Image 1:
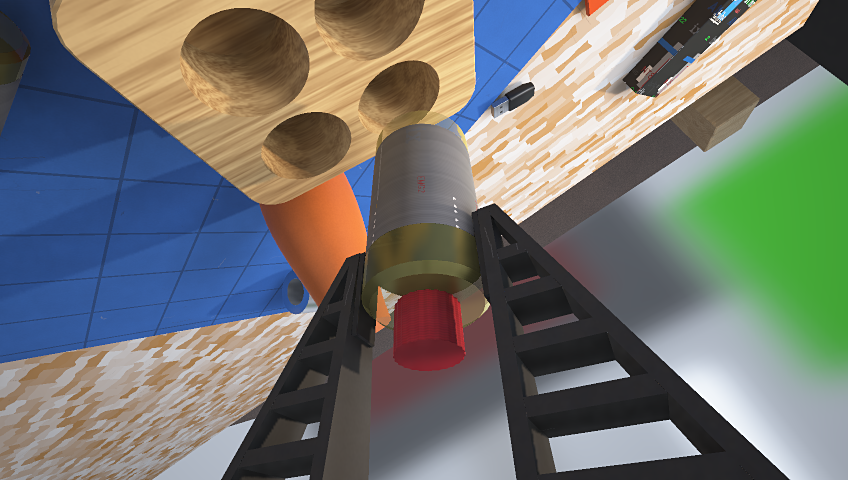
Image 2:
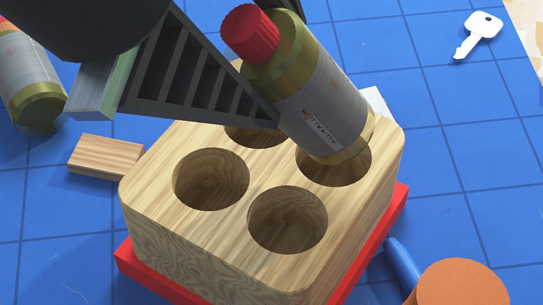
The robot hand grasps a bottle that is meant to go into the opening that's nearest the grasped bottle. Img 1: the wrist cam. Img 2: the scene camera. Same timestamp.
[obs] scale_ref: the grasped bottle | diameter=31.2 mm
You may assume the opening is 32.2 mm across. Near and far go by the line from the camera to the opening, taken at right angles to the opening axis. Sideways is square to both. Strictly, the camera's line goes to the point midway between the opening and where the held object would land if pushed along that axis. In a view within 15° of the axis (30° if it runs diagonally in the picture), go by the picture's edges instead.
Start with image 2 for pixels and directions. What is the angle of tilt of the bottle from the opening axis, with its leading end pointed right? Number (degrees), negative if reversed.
+28

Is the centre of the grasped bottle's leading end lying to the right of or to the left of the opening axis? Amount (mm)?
right, 2 mm

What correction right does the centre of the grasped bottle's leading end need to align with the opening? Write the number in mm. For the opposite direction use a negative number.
-2

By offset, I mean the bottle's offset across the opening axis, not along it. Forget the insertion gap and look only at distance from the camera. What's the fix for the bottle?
Move it away from the camera.

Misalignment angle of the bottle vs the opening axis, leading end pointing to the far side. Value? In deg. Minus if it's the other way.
+12
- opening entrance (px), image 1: (400, 100)
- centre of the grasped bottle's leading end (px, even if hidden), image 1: (421, 148)
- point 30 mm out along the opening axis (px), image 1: (439, 161)
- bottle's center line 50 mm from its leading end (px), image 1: (425, 262)
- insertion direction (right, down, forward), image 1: [-0.45, -0.81, 0.38]
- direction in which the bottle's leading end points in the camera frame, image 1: [-0.03, -0.75, 0.67]
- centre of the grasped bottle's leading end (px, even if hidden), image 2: (340, 131)
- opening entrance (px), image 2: (333, 155)
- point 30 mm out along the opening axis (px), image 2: (338, 108)
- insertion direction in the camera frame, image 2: [0.00, 0.60, 0.80]
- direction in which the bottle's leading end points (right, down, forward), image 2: [0.49, 0.43, 0.76]
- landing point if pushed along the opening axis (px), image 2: (337, 162)
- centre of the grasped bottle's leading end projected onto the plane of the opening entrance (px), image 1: (396, 109)

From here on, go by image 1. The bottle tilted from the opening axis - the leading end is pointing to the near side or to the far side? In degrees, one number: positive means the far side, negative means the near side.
+25
